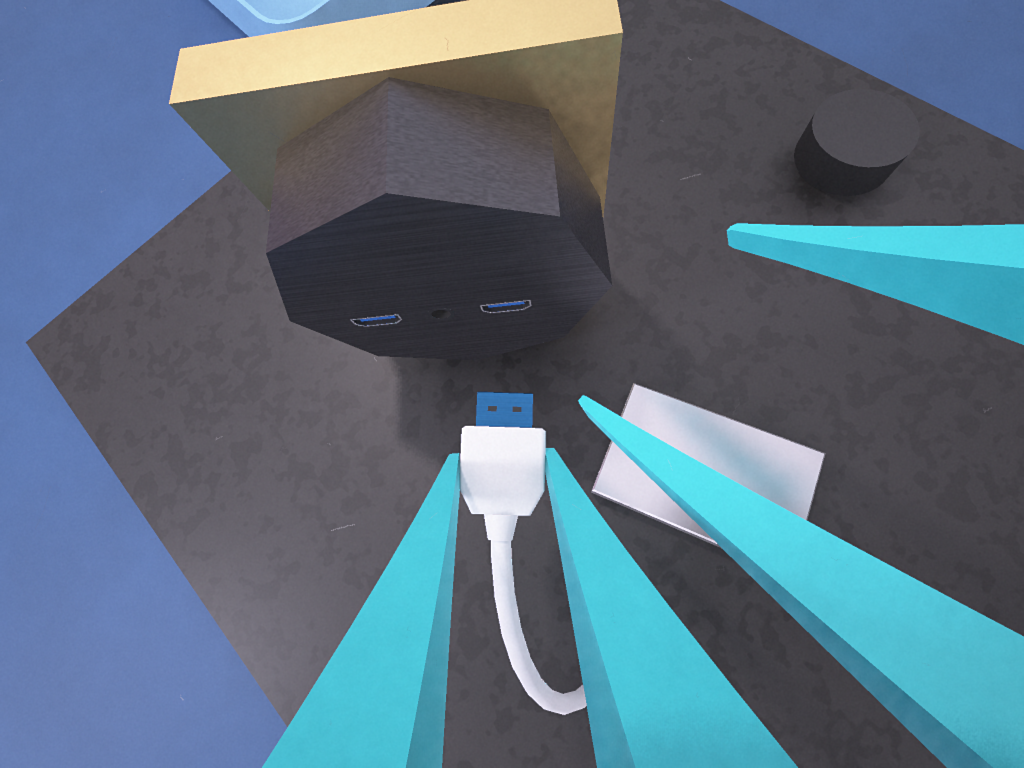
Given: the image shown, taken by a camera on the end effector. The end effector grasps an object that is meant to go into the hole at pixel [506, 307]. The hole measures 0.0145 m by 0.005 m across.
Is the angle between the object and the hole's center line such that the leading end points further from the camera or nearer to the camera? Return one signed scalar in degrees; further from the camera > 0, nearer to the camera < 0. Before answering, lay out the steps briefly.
If it were straight, the object would be seen about 73° from end-on
It's seen about 80° from end-on
Its back end leans 80 - 73 = 7° further from the camera, so its leading end points nearer to the camera
=> -7

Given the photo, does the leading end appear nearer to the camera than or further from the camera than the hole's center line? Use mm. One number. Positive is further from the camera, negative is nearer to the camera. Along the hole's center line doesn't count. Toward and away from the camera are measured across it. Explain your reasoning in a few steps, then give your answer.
Leading end at [505, 393], hole at [506, 307]
Gap along the axis ≈ 32.5 mm
Pushed straight in, it lands at [498, 281]
Its miss has a component of 26.0 px nearer to the camera
Scale that way ≈ 1.65 px/mm
Offset = 26.0 / 1.65 = 15.8 mm
=> -15.8

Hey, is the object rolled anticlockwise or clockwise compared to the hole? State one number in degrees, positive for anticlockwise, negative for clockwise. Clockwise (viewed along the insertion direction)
-7

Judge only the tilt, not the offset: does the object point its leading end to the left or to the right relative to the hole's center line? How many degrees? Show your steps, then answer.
Leading end at [505, 393]
20 mm back along its center line: [502, 473]
If it were straight, that would be at [509, 472]
The difference has a component of 7.5 px to the left
At about 4.07 px/mm, that's 7.5 / 4.07 = 1.8 mm
Its back end leans asin(1.8 / 20) = 5° that way, so its leading end points to the right
=> 5 degrees right

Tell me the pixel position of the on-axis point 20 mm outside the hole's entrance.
[510, 368]

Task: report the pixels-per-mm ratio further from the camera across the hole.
1.5

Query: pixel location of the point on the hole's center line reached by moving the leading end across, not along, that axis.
[512, 408]
